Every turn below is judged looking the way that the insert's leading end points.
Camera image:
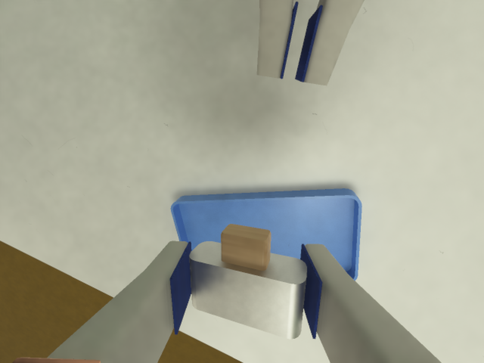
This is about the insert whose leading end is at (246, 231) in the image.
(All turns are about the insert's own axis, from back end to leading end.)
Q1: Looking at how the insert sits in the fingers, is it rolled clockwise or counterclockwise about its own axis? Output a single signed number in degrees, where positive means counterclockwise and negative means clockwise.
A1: +18
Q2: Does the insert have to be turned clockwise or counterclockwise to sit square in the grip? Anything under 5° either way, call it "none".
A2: Clockwise
